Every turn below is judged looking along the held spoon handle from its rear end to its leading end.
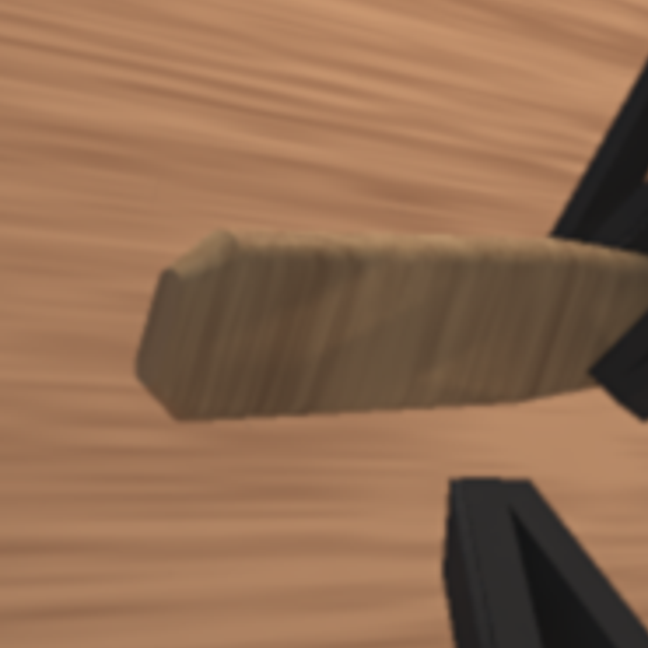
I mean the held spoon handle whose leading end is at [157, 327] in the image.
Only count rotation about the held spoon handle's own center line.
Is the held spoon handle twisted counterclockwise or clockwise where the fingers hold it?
Clockwise
